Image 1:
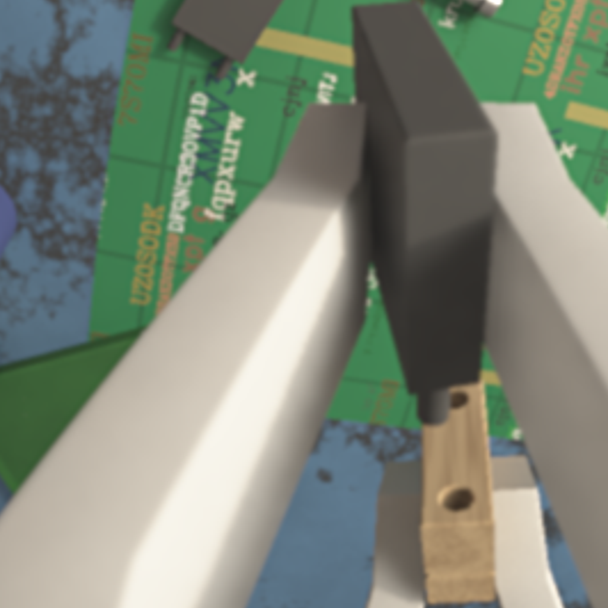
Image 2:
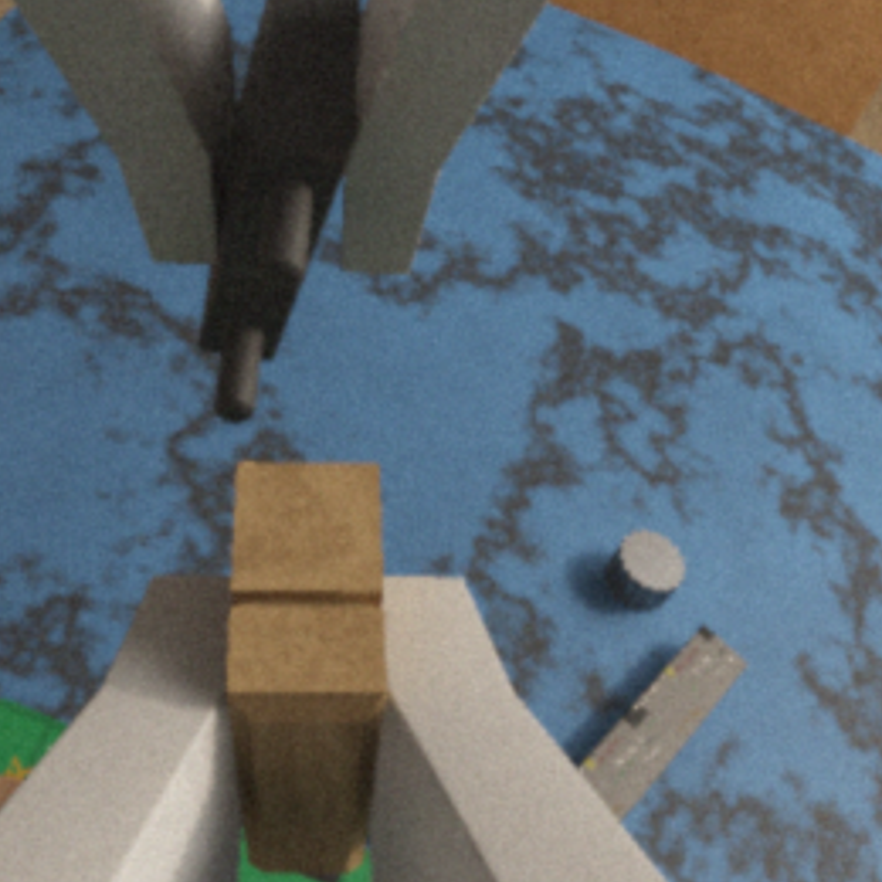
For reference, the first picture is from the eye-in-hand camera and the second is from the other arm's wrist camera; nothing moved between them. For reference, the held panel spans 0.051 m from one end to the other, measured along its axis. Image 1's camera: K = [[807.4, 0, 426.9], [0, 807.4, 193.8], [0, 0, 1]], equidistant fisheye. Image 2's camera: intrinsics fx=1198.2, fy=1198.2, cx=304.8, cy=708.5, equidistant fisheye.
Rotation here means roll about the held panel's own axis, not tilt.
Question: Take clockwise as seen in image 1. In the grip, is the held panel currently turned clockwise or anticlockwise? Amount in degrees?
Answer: Anticlockwise, 13°

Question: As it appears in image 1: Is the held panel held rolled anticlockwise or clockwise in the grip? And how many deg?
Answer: Anticlockwise, 13°

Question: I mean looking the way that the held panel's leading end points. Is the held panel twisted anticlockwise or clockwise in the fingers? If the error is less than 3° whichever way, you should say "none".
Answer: Anticlockwise
